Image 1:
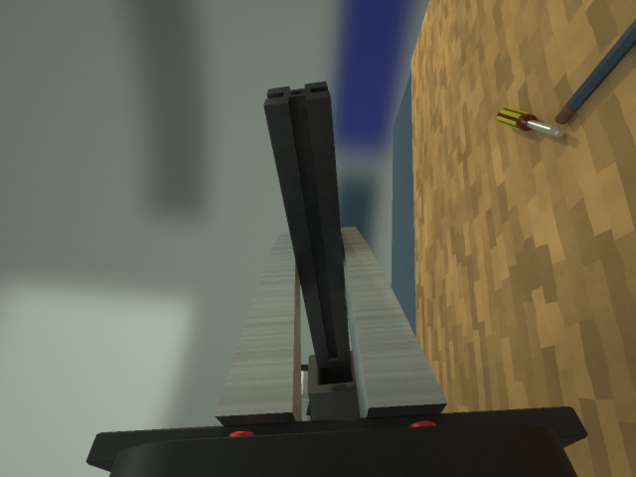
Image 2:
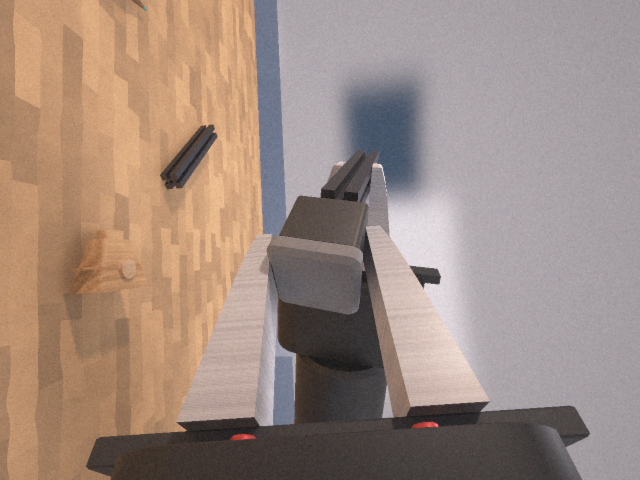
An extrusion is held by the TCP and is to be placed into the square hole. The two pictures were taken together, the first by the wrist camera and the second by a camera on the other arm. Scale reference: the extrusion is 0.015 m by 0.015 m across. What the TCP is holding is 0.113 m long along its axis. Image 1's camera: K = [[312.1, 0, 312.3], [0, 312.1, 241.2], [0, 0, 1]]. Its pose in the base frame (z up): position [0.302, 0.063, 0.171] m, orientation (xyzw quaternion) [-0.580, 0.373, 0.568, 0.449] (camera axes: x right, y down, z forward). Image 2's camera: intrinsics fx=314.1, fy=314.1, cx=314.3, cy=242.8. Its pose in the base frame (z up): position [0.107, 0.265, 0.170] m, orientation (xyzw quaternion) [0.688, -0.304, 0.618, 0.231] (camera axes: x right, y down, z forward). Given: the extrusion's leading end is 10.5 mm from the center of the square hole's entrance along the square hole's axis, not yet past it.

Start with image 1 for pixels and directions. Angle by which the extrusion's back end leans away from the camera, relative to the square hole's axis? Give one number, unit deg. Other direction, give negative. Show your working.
If it were straight, the extrusion would be seen about 52° from end-on
It's seen about 31° from end-on
Its back end leans 52 - 31 = 21° nearer to the camera, so its tip points further from the camera
Final answer: -21
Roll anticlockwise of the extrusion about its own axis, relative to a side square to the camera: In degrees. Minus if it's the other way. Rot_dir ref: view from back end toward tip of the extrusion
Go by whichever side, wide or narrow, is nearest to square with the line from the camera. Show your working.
Across its tip, its midline runs from x=316, y=353 to x=348, y=350
Square to the camera, that would run from x=317, y=353 to x=348, y=349
So it's rolled about 2° clockwise
Final answer: -2
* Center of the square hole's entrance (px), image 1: x=335, y=370
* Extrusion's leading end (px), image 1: x=332, y=351
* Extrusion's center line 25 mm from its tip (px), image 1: x=328, y=318
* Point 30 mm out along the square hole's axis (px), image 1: x=327, y=315
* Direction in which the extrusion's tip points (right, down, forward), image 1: [0.12, 0.77, 0.63]
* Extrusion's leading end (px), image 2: x=338, y=209
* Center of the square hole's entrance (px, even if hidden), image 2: x=332, y=226
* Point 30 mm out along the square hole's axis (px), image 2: x=347, y=181
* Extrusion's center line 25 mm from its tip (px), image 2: x=348, y=192
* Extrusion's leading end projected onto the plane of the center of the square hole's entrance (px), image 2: x=332, y=226
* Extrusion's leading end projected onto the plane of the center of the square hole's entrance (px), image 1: x=335, y=370
